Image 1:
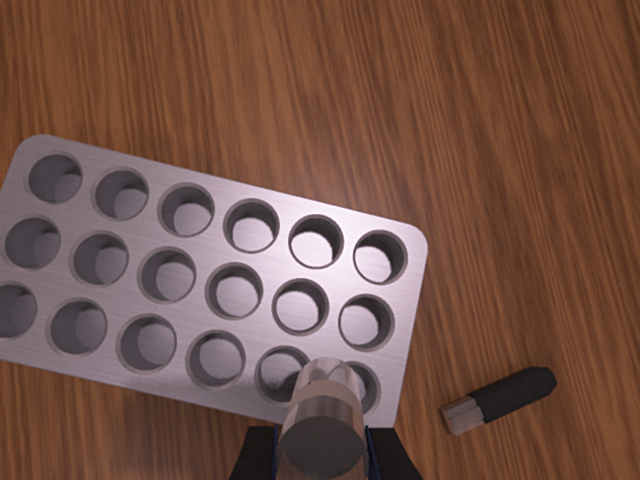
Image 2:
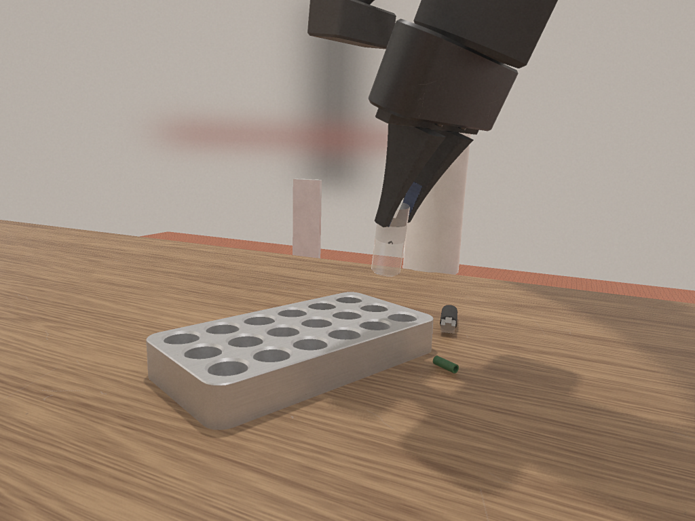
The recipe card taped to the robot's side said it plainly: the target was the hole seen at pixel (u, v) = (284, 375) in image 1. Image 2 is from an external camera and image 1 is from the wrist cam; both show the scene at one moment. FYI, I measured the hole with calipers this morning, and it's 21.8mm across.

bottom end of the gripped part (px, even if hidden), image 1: (327, 386)
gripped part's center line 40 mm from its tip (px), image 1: (323, 443)
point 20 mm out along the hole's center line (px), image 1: (283, 384)
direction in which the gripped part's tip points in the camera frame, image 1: [0.04, 0.00, 1.00]
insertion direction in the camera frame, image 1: [-0.07, 0.15, 0.99]
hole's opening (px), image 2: (374, 324)
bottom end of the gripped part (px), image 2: (385, 271)
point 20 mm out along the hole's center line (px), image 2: (375, 297)
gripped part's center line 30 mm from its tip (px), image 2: (390, 231)
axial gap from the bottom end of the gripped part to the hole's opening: 35.8 mm
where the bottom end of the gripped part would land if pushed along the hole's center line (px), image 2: (383, 318)
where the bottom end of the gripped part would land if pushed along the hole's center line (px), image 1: (319, 371)
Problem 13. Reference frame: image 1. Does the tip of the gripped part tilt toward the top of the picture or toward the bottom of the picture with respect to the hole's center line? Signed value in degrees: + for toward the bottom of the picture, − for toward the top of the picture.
-9.0
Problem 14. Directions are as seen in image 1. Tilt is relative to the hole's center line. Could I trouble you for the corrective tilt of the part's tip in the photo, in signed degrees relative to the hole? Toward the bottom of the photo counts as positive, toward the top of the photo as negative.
+9.0°
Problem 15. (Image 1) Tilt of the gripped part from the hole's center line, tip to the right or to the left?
right
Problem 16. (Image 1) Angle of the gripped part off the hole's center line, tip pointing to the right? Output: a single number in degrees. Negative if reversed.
+6.5
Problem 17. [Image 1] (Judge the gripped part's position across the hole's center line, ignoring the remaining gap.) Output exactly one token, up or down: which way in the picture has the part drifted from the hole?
up
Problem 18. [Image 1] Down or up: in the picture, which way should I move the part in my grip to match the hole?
down
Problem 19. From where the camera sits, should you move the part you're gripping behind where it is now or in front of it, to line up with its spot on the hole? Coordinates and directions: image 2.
In front
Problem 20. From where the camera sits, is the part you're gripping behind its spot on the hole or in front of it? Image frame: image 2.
Behind
